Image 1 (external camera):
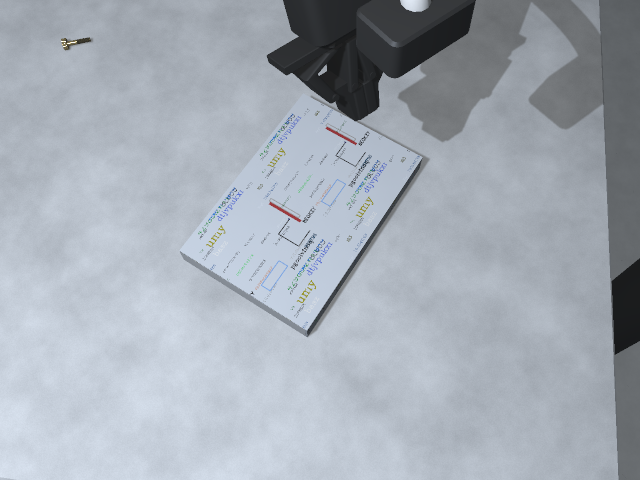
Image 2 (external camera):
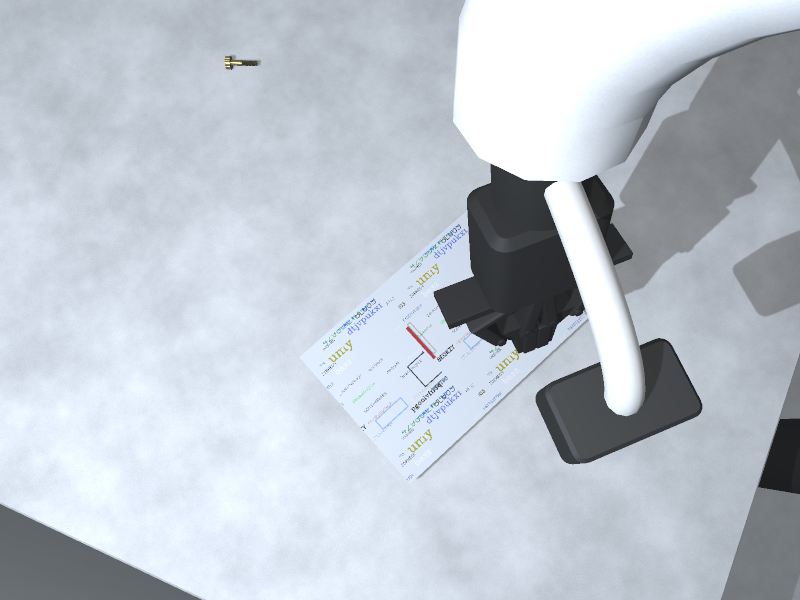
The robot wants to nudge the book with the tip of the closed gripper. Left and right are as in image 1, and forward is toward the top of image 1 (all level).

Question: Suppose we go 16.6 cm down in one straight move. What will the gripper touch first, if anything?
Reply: The book
